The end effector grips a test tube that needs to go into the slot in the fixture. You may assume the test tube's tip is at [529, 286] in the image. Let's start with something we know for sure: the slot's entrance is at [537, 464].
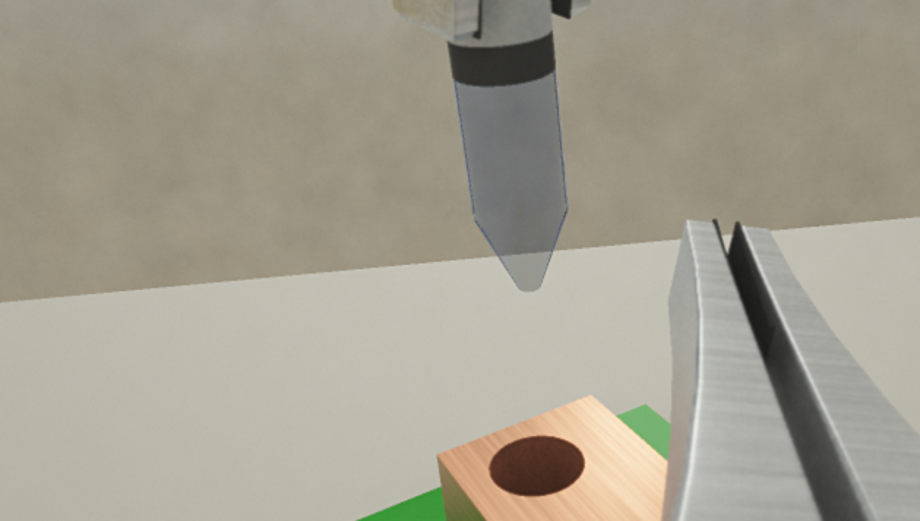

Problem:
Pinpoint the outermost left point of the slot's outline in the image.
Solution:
[488, 469]
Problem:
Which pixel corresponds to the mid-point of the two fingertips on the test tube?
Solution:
[494, 16]
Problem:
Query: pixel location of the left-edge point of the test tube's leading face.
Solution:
[518, 287]
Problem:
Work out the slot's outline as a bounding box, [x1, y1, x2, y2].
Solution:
[488, 435, 585, 496]
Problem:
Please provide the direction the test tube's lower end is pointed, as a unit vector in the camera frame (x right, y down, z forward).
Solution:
[0.07, 0.87, 0.50]
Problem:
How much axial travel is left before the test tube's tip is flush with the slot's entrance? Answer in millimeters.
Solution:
41.7 mm
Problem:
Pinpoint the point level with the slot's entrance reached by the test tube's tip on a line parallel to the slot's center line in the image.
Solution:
[543, 461]
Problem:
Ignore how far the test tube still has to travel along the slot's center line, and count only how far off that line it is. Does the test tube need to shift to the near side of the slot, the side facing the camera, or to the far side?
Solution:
near
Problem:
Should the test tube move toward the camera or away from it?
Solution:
toward
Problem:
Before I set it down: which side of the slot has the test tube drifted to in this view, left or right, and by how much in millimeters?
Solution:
Right, 1.5 millimeters
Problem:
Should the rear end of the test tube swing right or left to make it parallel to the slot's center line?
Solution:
right
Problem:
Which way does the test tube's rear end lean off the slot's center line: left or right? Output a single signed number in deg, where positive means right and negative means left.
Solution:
-1.8
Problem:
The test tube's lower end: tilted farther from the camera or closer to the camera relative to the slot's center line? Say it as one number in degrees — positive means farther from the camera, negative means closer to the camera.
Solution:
+2.4
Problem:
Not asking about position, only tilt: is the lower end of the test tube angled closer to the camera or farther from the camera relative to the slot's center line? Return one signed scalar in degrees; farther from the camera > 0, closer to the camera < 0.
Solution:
+2.4
